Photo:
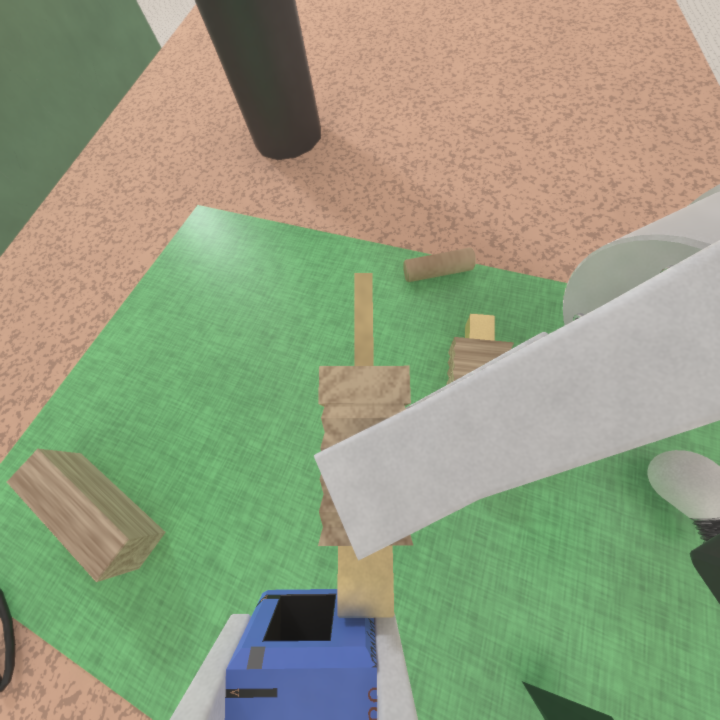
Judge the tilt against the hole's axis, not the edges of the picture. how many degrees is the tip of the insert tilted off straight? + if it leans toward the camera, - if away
+7.1°

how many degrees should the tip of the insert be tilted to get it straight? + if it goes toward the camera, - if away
-7.1°

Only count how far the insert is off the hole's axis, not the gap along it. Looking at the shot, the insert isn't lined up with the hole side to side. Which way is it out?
Right

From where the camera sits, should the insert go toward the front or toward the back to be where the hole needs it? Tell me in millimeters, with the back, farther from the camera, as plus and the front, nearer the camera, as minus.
-0.9 mm

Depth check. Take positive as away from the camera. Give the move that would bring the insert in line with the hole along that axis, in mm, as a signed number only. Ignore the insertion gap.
-0.9
